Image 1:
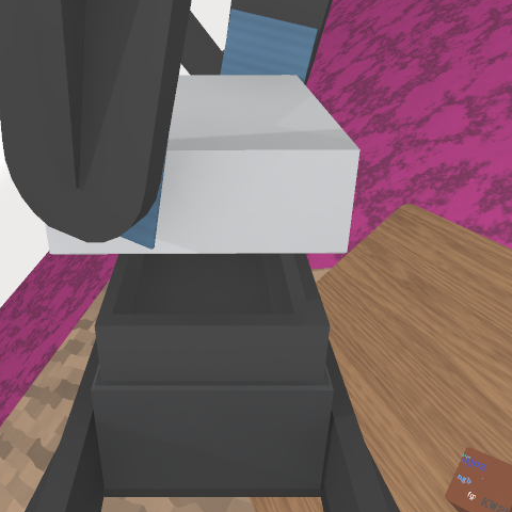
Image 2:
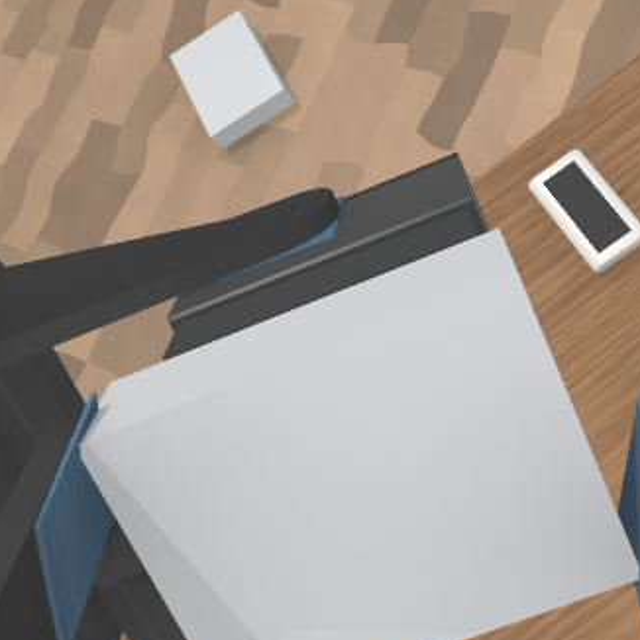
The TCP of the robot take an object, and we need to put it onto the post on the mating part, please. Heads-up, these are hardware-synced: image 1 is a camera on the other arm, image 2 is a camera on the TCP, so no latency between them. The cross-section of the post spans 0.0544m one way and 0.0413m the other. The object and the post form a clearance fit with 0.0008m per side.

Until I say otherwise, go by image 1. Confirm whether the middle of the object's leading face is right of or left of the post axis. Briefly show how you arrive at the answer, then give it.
Leading end at x=201, y=183, post at x=212, y=248
Gap along the axis ≈ 15.4 mm
Pushed straight on, it lands at x=202, y=246
Its miss has a component of 9.7 px left
Scale that way ≈ 4.44 px/mm
Offset = 9.7 / 4.44 = 2.2 mm
So: left

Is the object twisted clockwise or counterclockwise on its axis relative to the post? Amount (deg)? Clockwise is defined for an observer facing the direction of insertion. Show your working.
Across its leading end, its midline runs from x=91, y=183 to x=312, y=183
Matched to the post, that would run from x=91, y=183 to x=312, y=183
So it's rolled about 0°
So: 0 degrees

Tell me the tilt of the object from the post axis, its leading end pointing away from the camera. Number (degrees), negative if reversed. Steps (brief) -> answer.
If it were straight, the object would be seen about 68° from end-on
It's seen about 68° from end-on
Its rear end leans 68 - 68 = 0°
So: 0

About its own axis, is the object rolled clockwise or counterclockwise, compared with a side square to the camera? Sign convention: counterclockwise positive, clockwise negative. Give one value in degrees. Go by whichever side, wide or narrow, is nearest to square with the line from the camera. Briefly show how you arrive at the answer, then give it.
Across its leading end, its midline runs from x=91, y=183 to x=312, y=183
Square to the camera, that would run from x=91, y=185 to x=311, y=182
So it's rolled about 1° clockwise
So: -1

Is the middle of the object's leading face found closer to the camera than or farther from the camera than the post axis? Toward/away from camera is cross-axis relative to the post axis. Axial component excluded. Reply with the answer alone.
farther

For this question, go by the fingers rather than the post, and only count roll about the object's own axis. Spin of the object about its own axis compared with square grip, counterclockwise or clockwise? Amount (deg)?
24 degrees counterclockwise
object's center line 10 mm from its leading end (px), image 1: x=201, y=138
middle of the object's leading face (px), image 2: x=365, y=441
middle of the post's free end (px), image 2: x=366, y=403
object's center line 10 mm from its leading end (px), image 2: x=365, y=480
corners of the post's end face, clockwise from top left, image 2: x=162, y=357, x=474, y=233, x=565, y=448, x=269, y=556
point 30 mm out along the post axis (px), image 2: x=364, y=517
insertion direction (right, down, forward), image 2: [0.01, -0.28, 0.96]
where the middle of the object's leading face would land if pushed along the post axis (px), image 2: x=366, y=390
